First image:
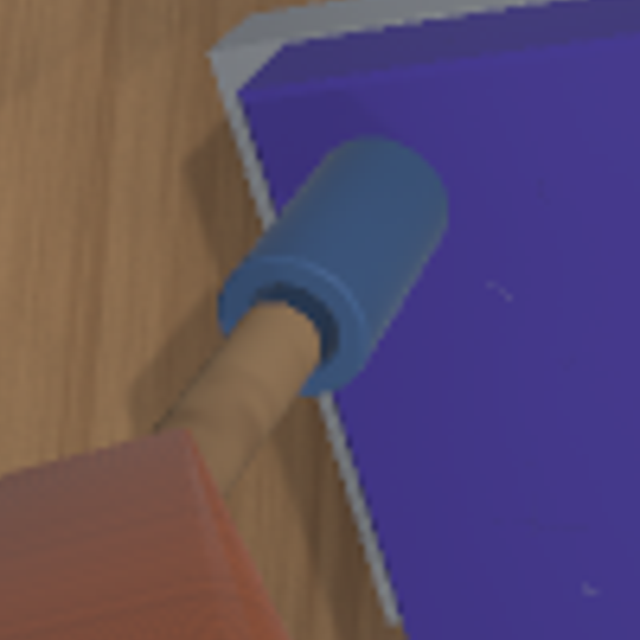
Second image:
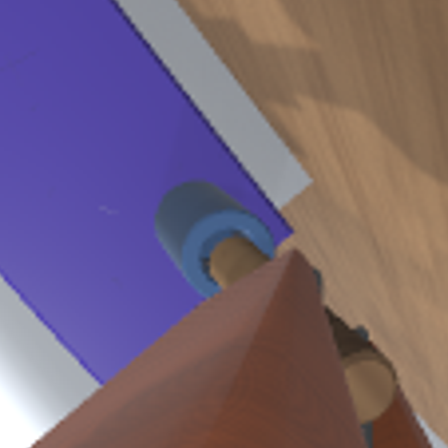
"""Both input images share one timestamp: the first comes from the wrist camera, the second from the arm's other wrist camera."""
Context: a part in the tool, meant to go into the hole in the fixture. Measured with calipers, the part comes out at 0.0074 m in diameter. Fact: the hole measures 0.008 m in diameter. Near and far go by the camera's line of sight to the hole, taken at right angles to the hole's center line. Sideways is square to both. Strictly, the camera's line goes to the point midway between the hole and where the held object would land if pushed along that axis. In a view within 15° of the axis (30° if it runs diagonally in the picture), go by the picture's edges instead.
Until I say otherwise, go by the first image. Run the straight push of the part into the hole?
Yes. It's lined up and straight, so guide it straight in.
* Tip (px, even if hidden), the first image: [282, 337]
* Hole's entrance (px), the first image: [290, 329]
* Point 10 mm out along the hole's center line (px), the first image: [245, 393]
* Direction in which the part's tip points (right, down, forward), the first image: [0.41, -0.46, 0.79]
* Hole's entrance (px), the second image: [229, 256]
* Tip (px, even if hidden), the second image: [233, 261]
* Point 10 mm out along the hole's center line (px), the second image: [247, 275]
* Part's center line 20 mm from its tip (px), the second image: [273, 301]
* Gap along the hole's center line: 0.002 m
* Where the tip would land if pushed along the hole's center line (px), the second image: [231, 258]
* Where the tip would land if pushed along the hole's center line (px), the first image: [289, 326]
